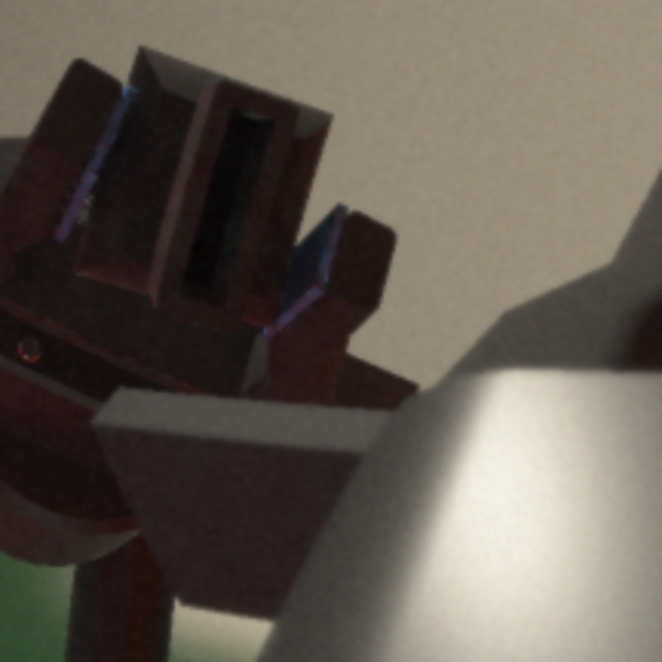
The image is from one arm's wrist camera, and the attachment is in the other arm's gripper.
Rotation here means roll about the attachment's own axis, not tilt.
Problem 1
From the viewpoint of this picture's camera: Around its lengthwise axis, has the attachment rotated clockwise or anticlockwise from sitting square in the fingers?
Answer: anticlockwise
